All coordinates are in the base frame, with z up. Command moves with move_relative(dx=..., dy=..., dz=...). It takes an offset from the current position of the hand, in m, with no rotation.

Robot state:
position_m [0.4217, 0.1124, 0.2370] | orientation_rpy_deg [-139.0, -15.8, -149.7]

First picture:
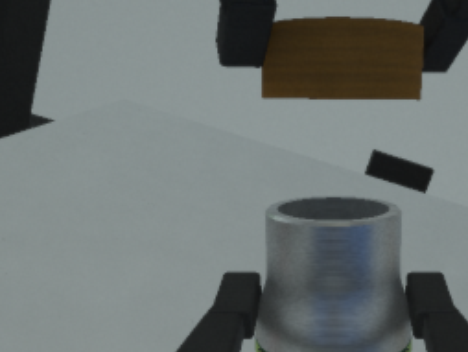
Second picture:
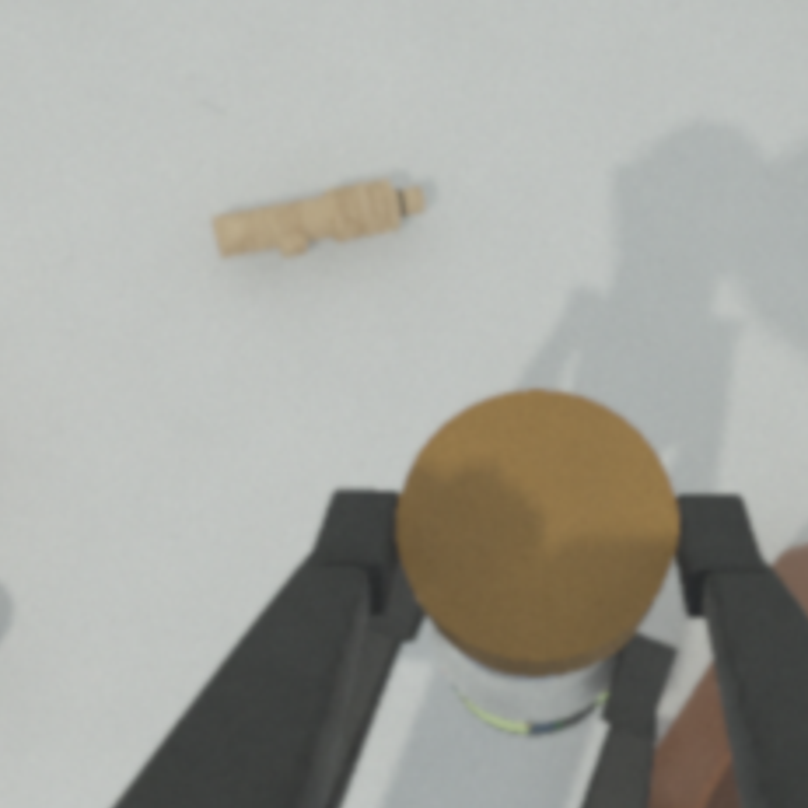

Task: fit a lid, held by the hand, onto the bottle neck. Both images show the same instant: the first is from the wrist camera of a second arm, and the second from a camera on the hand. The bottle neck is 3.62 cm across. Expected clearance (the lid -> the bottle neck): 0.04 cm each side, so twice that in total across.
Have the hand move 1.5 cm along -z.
move_relative(dx=0.0000, dy=0.0000, dz=-0.0150)

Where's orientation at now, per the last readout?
[-139.0, -15.8, -149.7]
